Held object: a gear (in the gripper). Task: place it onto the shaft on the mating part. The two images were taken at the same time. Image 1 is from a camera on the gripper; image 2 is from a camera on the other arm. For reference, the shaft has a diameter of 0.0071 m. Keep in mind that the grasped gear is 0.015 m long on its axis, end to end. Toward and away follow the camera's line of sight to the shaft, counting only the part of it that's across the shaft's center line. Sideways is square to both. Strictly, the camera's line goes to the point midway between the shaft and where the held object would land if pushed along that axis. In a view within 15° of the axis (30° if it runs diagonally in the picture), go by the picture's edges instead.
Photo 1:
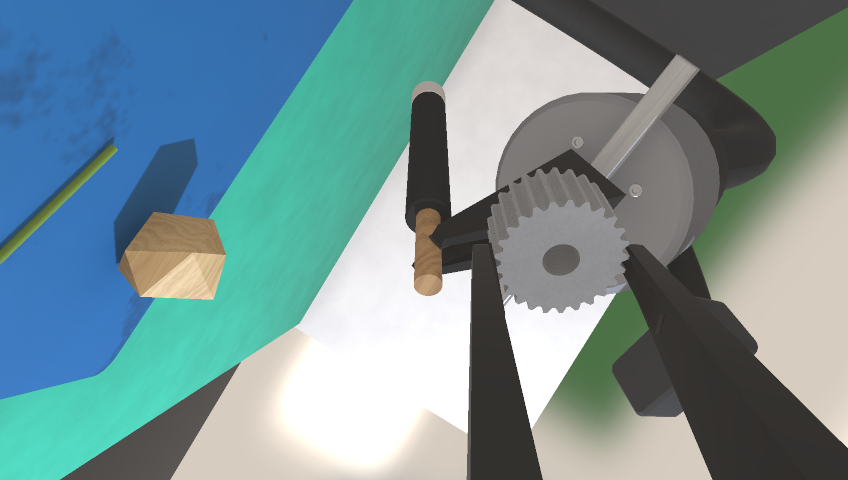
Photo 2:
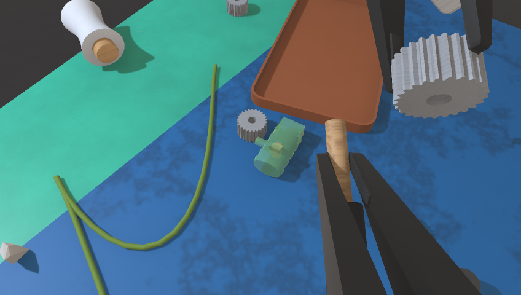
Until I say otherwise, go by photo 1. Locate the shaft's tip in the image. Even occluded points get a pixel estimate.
[428, 285]
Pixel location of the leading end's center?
[547, 223]
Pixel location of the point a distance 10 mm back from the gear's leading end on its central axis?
[556, 246]
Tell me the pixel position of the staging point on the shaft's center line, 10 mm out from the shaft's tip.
[428, 313]
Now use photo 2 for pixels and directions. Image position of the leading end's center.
[438, 100]
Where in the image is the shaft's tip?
[335, 122]
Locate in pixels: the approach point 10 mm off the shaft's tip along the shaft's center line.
[333, 96]
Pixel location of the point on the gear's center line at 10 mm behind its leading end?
[435, 72]
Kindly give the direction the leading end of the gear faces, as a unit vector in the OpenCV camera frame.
[-0.08, 0.93, -0.35]
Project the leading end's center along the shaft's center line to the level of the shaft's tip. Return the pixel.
[439, 104]
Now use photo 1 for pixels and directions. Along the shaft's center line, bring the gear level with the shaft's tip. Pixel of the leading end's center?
[546, 219]
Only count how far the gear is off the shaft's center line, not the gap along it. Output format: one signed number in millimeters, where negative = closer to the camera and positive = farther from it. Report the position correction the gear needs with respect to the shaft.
15
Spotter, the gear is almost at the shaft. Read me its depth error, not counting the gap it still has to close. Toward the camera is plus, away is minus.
+15 mm
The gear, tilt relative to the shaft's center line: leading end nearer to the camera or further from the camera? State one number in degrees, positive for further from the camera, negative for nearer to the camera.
6
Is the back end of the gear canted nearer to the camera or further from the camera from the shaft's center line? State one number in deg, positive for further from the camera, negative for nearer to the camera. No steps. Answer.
-6
